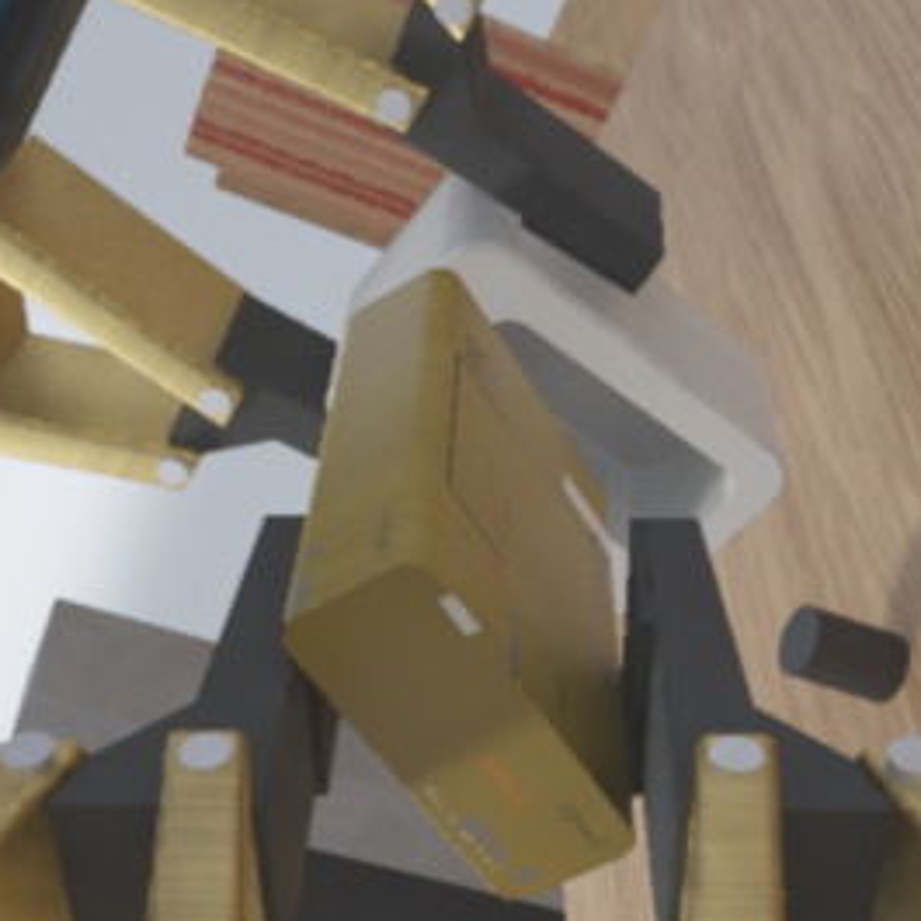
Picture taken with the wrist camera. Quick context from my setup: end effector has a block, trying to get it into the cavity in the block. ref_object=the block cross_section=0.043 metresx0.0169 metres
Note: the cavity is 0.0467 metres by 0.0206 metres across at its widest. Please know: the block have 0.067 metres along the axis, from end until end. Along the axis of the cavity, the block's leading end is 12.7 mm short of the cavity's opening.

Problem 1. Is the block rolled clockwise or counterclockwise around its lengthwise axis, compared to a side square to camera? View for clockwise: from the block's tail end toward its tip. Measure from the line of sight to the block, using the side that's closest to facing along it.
Counterclockwise

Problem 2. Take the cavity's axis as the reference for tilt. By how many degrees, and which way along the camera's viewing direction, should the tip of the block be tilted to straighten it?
4° toward the camera

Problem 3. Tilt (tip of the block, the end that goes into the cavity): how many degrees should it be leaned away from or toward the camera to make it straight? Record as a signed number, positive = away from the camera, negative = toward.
-4°
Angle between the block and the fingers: 0 degrees
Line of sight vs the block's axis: 29 degrees

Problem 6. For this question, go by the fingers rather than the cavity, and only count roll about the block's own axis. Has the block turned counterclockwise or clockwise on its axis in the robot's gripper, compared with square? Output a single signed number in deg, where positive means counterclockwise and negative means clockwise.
32

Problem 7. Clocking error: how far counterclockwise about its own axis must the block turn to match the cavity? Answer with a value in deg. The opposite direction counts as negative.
20

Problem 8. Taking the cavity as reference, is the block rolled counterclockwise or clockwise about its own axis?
Clockwise
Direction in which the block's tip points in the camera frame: [0.00, -0.56, 0.83]
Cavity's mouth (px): x=582, y=446

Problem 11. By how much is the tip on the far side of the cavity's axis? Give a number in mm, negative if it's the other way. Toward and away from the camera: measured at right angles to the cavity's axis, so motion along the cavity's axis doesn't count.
-13

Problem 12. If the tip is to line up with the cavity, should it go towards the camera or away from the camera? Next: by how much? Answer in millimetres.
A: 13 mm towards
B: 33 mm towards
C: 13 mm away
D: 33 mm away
C
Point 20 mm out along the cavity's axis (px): x=586, y=527
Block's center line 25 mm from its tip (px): x=476, y=516
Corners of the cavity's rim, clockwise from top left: x=501, y=306, x=747, y=484, x=653, y=569, x=411, y=406
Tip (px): x=481, y=417
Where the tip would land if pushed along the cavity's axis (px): x=483, y=368
